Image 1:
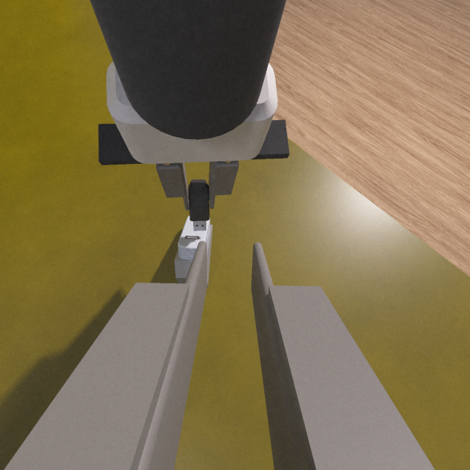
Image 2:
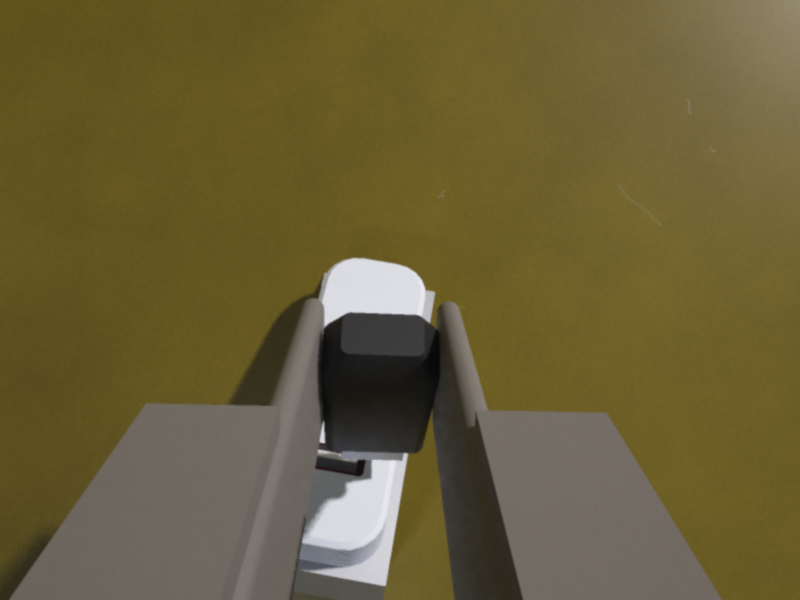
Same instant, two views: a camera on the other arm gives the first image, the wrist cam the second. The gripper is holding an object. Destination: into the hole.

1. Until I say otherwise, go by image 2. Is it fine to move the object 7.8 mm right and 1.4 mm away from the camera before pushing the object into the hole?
No. That move goes the wrong way. Tilt the object's tail end 3° away from the camera, pivoting on its leading end. Twist it 9° clockwise, as seen from its tail end. Move the object 7.8 mm left and 1.4 mm away from the camera. Then guide it straight in.
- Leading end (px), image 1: (199, 229)
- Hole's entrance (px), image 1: (191, 237)
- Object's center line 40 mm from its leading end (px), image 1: (198, 190)
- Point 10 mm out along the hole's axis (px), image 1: (191, 228)
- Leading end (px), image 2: (372, 449)
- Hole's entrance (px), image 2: (333, 458)
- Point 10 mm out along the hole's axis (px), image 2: (333, 439)
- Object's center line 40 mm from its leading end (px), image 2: (380, 360)
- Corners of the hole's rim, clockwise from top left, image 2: (307, 442), (364, 452), (360, 474), (301, 463)
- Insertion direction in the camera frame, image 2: [-0.06, 0.55, 0.83]
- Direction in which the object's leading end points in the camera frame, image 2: [-0.06, 0.51, 0.86]
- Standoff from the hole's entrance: 8.8 mm
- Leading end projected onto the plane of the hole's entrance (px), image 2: (370, 465)
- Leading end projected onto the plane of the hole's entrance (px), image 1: (200, 237)
